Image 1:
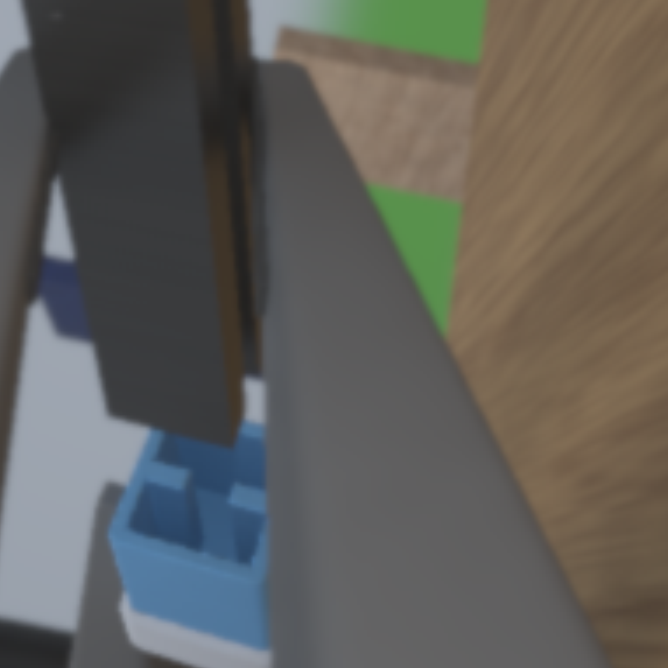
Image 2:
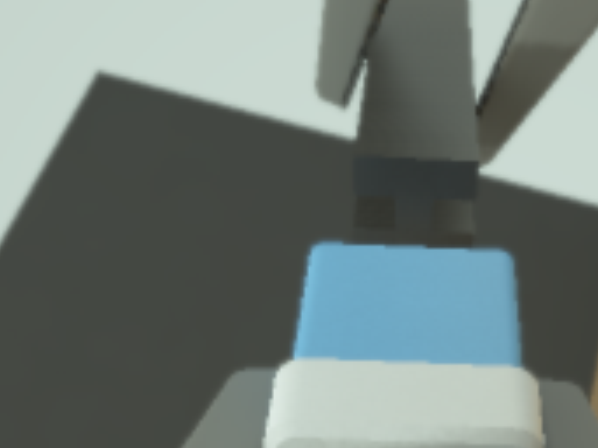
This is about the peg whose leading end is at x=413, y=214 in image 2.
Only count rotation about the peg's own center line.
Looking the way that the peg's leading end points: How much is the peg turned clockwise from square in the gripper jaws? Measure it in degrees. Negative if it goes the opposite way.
19
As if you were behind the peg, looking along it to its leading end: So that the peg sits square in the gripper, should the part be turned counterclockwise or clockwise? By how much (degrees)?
19° counterclockwise
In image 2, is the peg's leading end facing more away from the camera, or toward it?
toward
